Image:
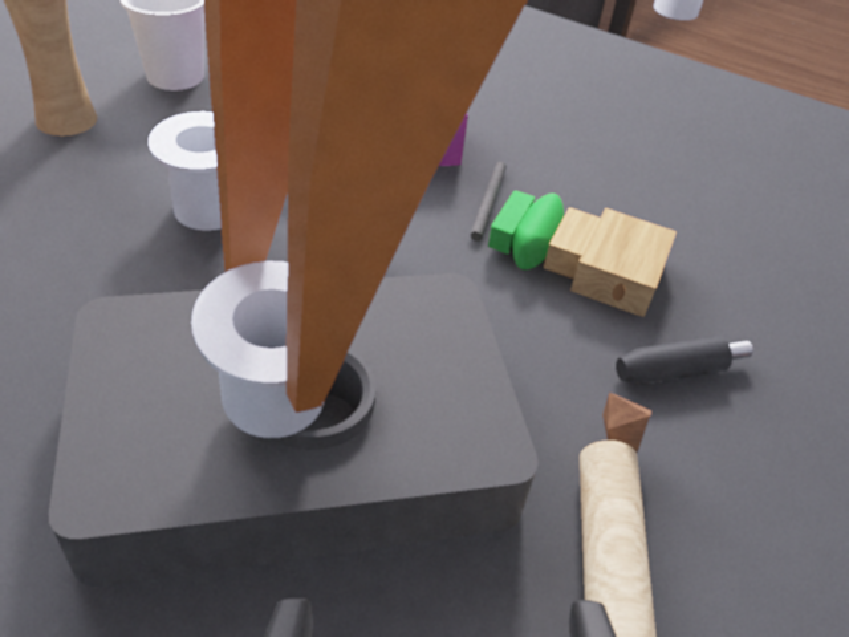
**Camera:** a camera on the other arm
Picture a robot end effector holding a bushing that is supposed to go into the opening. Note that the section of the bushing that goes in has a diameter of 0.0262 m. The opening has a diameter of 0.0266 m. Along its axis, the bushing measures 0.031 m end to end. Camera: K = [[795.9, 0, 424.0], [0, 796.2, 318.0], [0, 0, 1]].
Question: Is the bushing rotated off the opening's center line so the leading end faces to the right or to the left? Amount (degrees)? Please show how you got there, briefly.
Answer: Leading end at [273, 393]
30 mm back along its center line: [272, 320]
If it were straight, that would be at [268, 311]
The difference has a component of 4.0 px to the right
At about 4.41 px/mm, that's 4.0 / 4.41 = 0.9 mm
Its upper end leans asin(0.9 / 30) = 2° that way, so its leading end points to the left
Answer: left, 2°
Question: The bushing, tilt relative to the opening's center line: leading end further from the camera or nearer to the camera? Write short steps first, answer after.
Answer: If it were straight, the bushing would be seen about 39° from end-on
It's seen about 34° from end-on
Its upper end leans 39 - 34 = 5° nearer to the camera, so its leading end points further from the camera
Answer: further
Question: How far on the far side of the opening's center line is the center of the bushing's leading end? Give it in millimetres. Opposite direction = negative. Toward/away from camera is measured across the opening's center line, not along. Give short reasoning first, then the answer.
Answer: Leading end at [273, 393], opening at [313, 385]
Gap along the axis ≈ 2.0 mm
Pushed straight in, it lands at [273, 398]
Its miss has a component of 10.6 px nearer to the camera
Scale that way ≈ 2.95 px/mm
Offset = 10.6 / 2.95 = 3.6 mm
Answer: -3.6
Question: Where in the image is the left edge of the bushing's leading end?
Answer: [221, 395]
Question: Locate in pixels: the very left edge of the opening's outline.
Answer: [262, 388]
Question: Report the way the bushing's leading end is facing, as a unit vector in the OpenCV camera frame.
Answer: [-0.13, 0.63, 0.76]
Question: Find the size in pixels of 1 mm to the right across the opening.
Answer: 3.8
